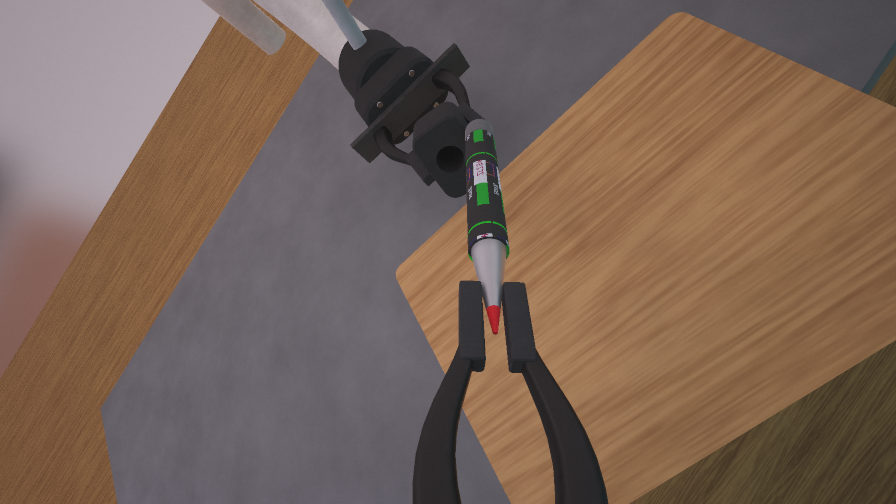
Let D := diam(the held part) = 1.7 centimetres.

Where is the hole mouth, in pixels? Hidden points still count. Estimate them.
(450, 159)

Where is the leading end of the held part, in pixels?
(479, 131)

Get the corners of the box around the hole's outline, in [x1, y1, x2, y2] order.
[436, 145, 464, 172]

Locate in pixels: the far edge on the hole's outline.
(453, 172)

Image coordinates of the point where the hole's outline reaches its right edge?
(464, 156)

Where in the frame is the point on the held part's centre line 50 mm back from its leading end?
(482, 176)

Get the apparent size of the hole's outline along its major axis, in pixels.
28 px

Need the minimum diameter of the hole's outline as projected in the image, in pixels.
27 px

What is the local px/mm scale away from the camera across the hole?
1.5

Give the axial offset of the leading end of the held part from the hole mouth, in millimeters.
5 mm

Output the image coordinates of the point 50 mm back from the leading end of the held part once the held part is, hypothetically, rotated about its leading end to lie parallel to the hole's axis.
(489, 164)

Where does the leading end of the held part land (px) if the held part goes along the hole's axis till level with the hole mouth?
(478, 128)

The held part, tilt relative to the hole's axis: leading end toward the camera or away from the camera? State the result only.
Toward

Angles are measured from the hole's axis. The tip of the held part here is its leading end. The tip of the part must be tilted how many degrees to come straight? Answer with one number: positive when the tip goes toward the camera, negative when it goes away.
-7°

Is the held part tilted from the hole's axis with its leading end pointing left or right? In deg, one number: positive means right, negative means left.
5

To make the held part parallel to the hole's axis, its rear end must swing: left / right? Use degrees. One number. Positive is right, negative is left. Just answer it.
5

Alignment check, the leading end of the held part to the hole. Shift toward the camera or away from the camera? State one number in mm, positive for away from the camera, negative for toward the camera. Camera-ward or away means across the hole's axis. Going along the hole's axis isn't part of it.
15

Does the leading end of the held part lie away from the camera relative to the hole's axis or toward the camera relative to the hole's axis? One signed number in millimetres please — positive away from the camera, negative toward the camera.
-15

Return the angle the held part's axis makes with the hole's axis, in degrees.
8°
